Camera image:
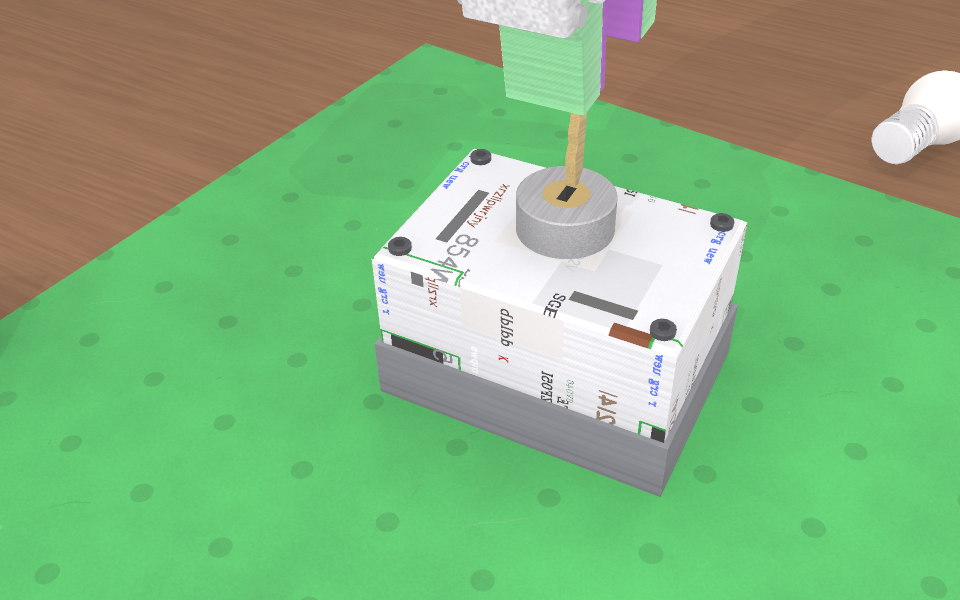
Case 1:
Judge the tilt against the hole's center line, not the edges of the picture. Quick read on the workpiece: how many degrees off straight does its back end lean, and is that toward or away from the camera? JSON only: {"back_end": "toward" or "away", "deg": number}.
{"back_end": "away", "deg": 12.5}
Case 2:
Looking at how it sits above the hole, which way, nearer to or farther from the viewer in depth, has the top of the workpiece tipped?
Away from the viewer
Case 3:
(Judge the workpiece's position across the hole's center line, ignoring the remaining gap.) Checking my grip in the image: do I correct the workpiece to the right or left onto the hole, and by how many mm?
Left, 1.3 mm
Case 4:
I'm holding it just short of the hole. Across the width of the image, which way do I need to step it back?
To the left.
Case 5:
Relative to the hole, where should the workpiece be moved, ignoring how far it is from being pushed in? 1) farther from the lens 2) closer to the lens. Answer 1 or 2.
1
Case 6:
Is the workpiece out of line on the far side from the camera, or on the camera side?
On the camera side, 1.8 mm.
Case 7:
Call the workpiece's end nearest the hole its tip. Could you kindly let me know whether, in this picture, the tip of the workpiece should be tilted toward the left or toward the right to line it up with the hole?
The tip should be tilted toward the right.
